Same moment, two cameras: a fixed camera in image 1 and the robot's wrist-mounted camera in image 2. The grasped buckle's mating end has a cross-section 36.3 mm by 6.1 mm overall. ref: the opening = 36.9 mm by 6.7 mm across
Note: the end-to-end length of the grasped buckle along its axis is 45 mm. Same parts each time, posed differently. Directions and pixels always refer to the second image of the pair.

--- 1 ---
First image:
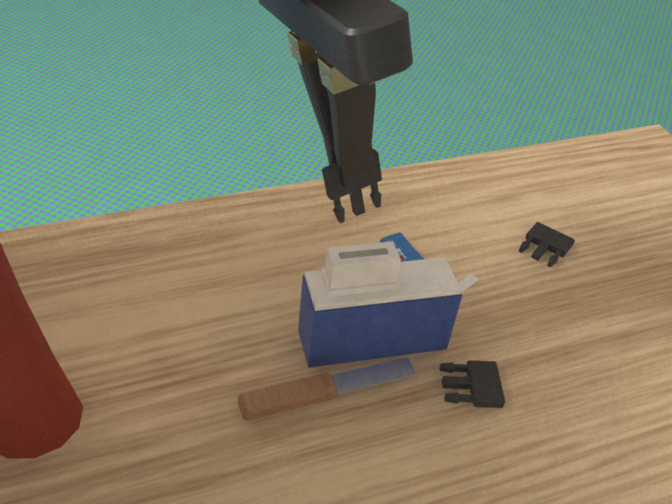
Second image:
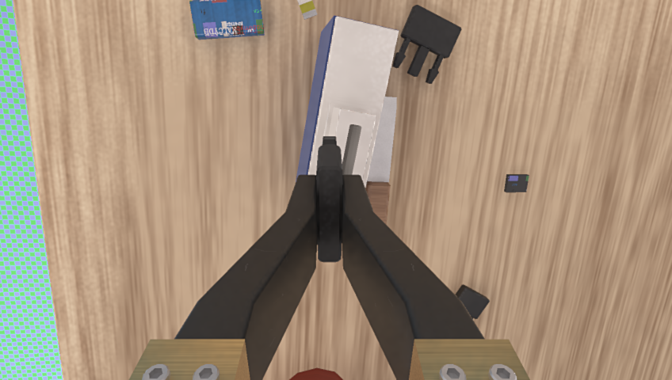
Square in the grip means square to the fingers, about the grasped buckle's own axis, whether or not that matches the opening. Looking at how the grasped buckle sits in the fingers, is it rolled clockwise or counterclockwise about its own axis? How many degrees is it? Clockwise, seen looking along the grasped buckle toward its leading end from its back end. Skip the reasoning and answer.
0.0 degrees
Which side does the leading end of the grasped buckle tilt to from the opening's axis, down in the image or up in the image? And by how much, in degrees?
up, 11.9 degrees
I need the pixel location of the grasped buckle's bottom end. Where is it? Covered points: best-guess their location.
(329, 169)
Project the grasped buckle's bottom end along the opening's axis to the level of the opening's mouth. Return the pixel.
(322, 159)
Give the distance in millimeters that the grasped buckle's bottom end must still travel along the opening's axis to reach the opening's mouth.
26.6 mm

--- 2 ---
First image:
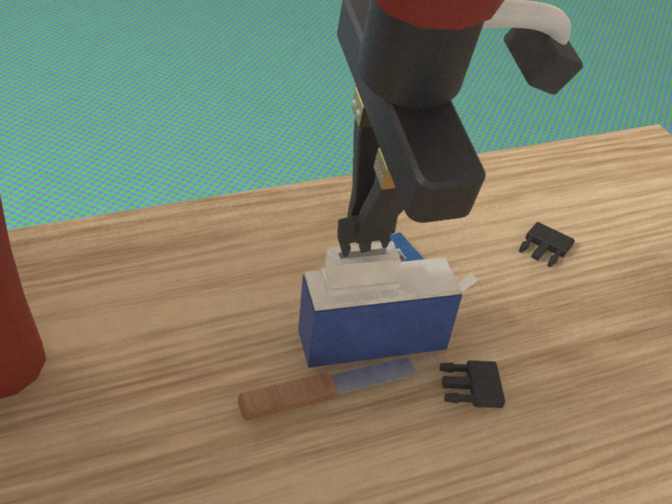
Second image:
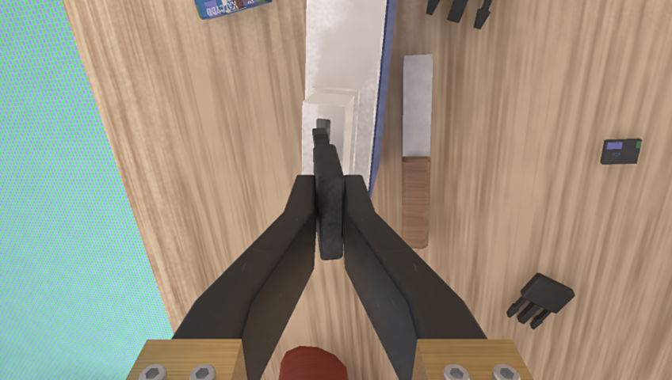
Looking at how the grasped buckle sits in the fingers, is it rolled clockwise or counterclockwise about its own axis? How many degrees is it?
counterclockwise, 0.3 degrees
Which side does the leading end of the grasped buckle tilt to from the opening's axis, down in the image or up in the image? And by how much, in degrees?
up, 9.2 degrees
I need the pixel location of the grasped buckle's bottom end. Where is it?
(319, 160)
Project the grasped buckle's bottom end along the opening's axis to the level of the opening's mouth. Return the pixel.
(321, 157)
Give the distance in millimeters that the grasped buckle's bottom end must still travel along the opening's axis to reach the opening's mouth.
4.4 mm

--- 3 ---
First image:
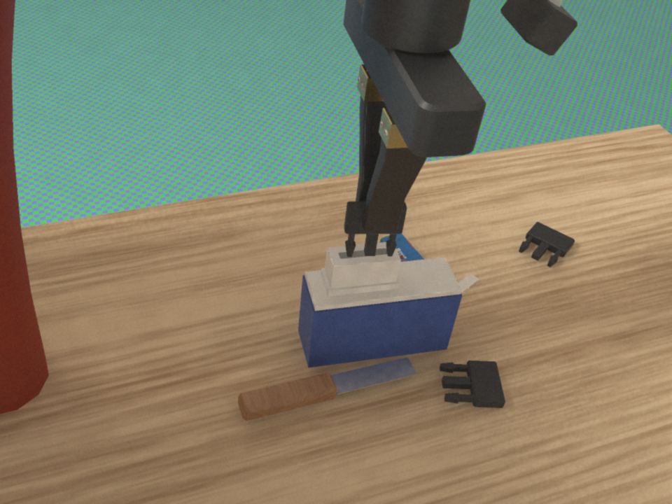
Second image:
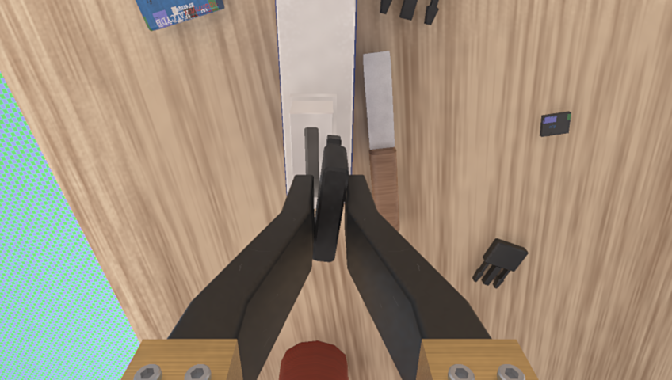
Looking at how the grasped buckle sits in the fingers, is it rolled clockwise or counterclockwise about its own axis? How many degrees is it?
clockwise, 7.4 degrees
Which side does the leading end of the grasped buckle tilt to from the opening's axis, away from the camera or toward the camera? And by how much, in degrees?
0.0 degrees
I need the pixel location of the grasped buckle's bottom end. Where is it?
(329, 168)
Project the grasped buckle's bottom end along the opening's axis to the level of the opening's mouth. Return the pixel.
(329, 162)
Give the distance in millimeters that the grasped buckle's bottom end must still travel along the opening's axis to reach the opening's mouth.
7.1 mm

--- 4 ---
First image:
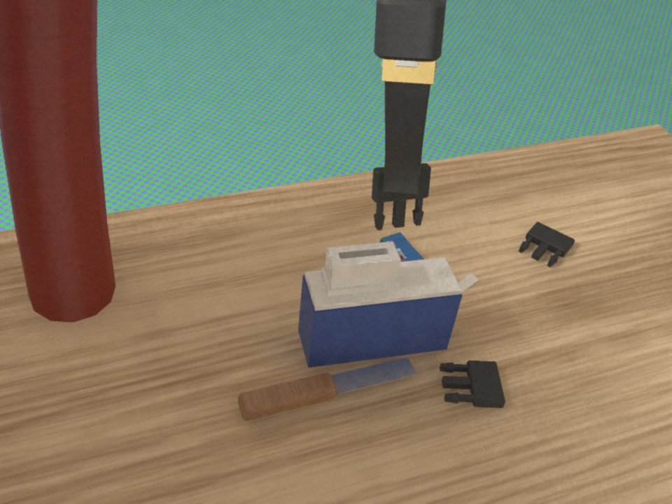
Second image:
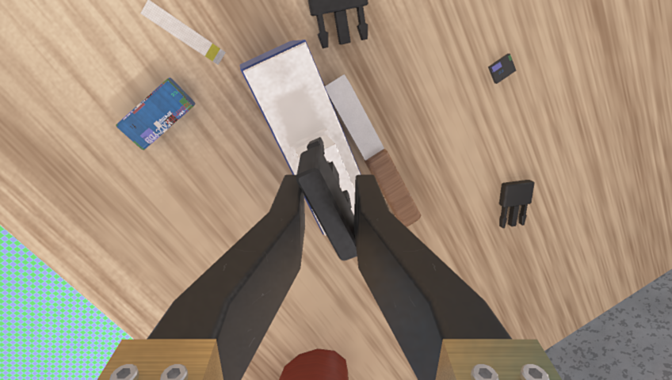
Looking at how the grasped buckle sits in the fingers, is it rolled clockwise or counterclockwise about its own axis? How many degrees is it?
counterclockwise, 24.9 degrees
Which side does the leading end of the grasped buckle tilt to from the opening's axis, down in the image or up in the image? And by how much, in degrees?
up, 5.5 degrees
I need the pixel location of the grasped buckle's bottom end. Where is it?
(329, 169)
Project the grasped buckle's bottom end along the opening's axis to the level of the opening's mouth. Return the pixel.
(320, 156)
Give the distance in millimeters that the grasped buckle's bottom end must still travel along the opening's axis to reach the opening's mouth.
23.3 mm

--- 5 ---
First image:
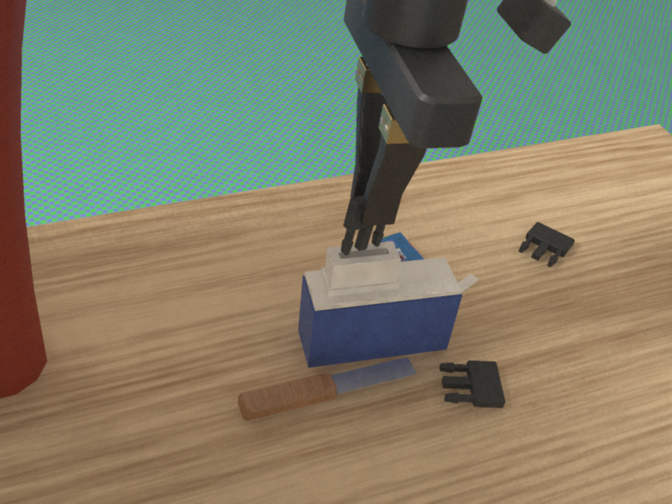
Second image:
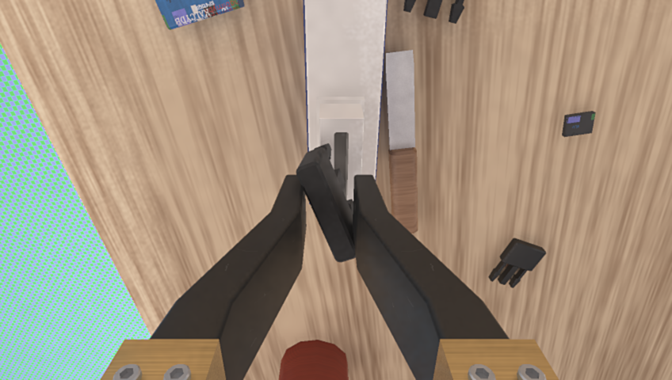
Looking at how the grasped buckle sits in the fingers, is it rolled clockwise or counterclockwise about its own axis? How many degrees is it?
counterclockwise, 22.4 degrees
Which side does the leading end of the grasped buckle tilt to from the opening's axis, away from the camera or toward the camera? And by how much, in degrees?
away, 9.0 degrees
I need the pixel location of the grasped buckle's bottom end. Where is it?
(336, 176)
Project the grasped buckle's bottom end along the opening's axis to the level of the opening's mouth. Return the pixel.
(336, 173)
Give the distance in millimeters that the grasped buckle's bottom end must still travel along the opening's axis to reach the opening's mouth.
3.2 mm

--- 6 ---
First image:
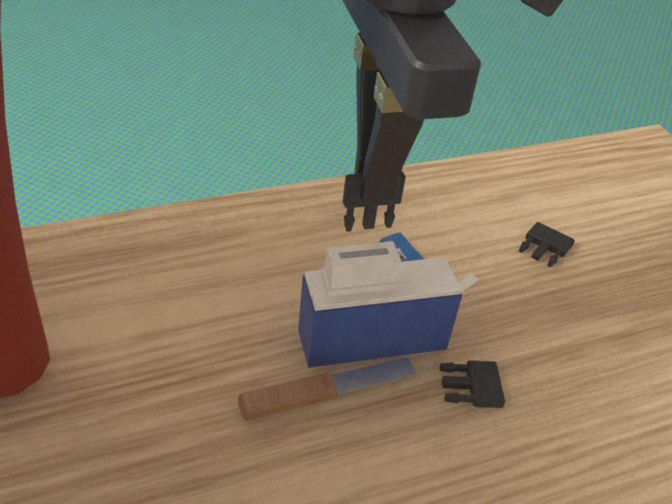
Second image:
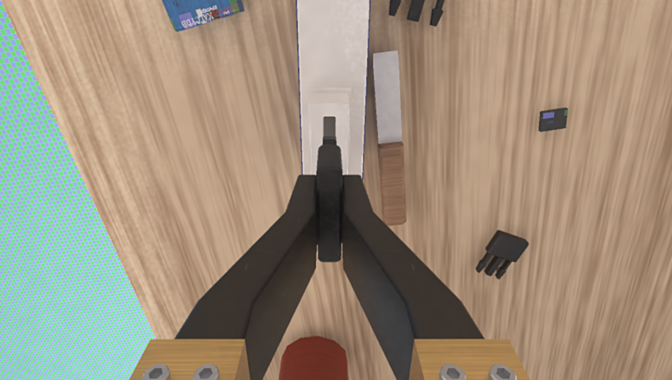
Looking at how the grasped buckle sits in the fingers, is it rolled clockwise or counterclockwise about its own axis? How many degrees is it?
0.0 degrees
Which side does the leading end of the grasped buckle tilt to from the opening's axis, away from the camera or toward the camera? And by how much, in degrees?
0.0 degrees
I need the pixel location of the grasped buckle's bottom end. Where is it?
(329, 169)
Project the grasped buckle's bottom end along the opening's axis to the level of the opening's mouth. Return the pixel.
(329, 150)
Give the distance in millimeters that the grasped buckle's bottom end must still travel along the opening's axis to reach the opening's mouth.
25.1 mm
